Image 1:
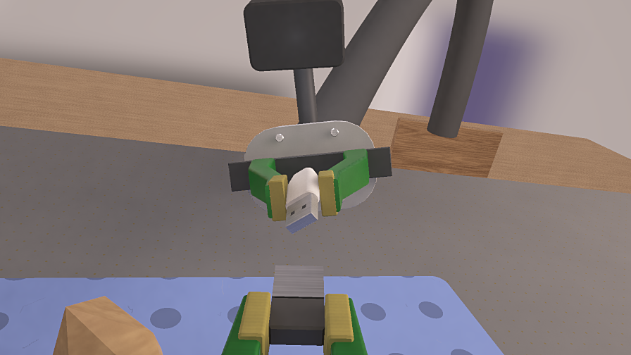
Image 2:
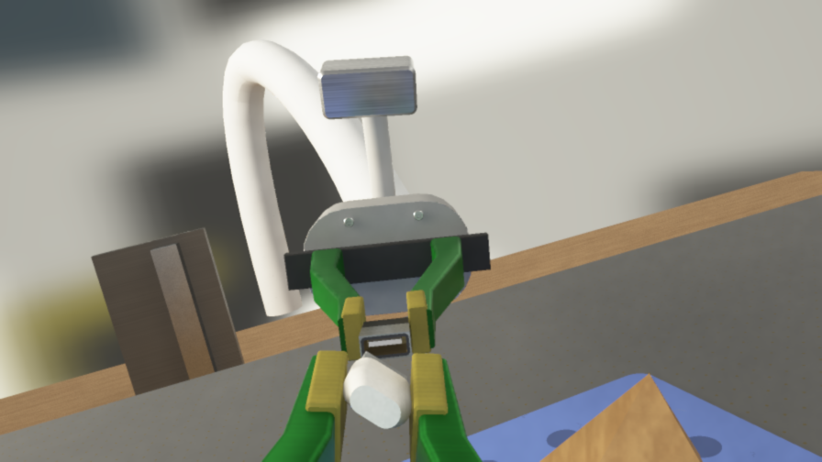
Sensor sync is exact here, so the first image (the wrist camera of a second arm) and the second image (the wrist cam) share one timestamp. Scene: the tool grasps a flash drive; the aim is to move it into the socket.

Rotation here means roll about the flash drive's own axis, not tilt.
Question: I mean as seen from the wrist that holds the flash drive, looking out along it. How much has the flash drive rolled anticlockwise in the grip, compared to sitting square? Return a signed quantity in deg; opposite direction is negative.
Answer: -30
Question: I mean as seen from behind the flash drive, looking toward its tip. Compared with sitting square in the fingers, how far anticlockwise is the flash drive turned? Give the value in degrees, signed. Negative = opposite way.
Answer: -30
